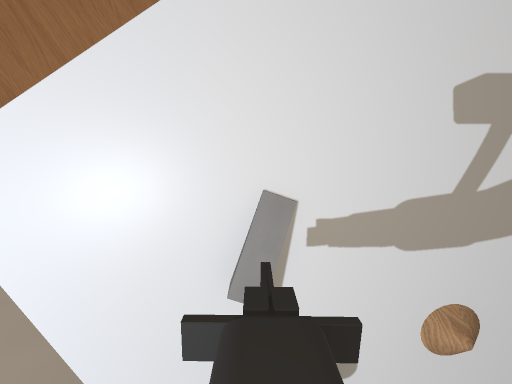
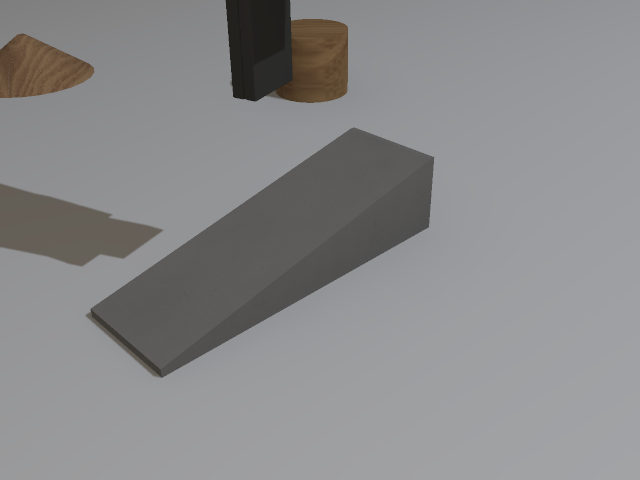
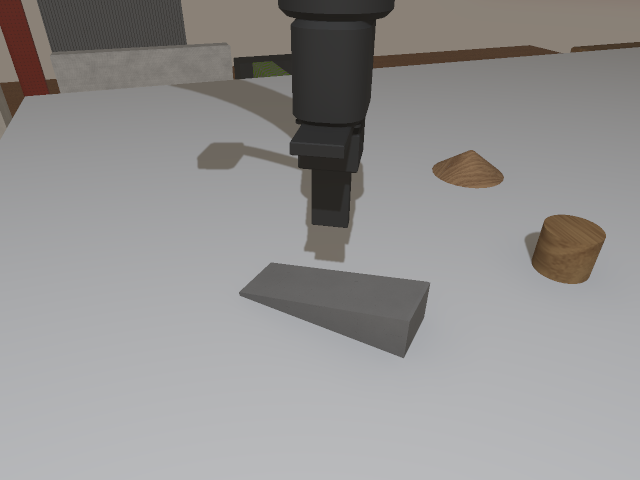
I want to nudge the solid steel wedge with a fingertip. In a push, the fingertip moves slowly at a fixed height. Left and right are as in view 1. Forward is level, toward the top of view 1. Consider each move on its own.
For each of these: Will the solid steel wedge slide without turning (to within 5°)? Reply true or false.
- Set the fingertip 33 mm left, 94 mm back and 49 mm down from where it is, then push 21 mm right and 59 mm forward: true
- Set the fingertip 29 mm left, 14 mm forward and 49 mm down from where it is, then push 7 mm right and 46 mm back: false
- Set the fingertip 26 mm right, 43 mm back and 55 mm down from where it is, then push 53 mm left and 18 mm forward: false
